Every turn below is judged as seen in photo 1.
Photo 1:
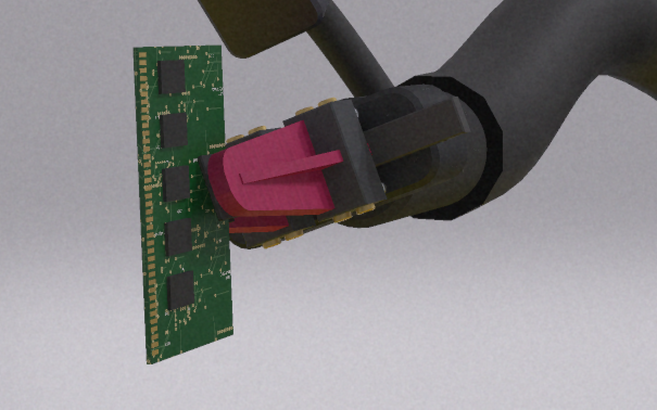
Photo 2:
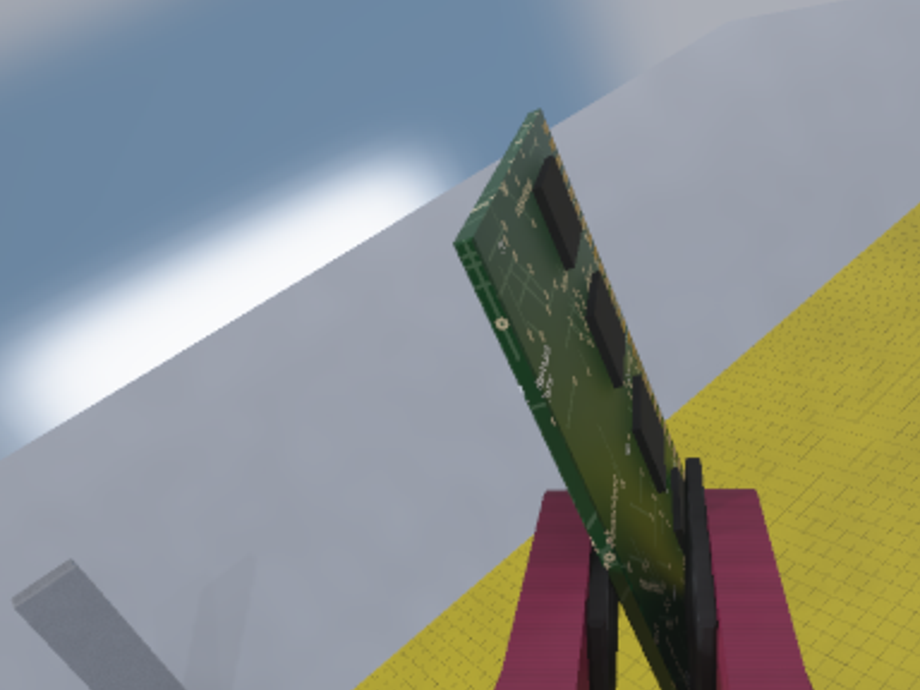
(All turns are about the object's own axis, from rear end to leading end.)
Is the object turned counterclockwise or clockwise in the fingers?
clockwise

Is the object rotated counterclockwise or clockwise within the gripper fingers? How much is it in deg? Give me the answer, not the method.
clockwise, 18.8°
